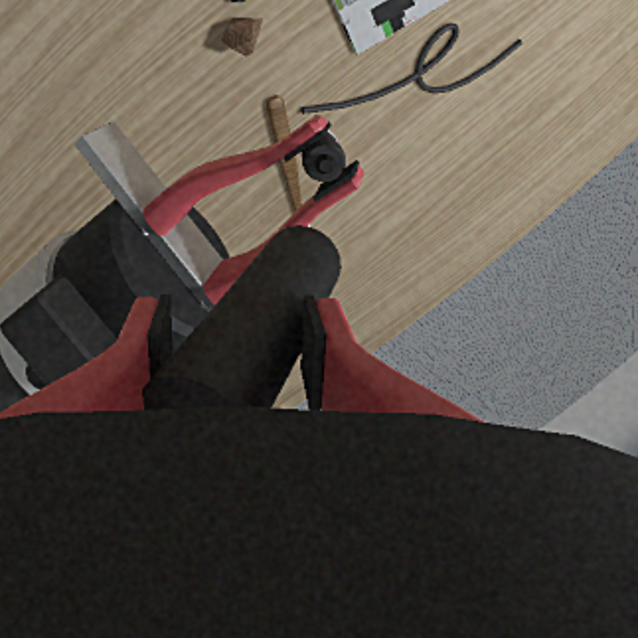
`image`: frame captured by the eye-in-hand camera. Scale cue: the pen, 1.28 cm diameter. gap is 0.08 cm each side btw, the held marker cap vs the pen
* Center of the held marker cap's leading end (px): (303, 261)
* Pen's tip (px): (325, 166)
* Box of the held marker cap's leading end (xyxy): [266, 225, 341, 296]
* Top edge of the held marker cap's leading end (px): (302, 225)
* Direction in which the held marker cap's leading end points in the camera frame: [0.36, -0.34, 0.87]

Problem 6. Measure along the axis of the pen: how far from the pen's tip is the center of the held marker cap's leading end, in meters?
Hard to tell when looking along the axis: roughly 0.0490 to 0.0670 m. A side view would settle it.
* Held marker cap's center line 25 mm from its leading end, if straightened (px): (304, 304)
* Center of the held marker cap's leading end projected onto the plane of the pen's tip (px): (302, 207)

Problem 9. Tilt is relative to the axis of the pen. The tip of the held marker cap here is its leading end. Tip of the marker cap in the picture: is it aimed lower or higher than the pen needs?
higher

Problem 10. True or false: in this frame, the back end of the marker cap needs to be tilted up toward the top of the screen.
True

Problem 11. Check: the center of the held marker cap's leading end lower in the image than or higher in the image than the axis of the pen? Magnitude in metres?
0.0129 m lower

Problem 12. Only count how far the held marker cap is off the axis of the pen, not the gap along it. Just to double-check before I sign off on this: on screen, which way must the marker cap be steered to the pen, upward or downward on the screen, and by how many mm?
Upward, 12.9 mm

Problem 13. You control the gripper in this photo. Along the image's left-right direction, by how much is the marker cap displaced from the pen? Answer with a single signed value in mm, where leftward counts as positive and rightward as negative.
+6.9 mm
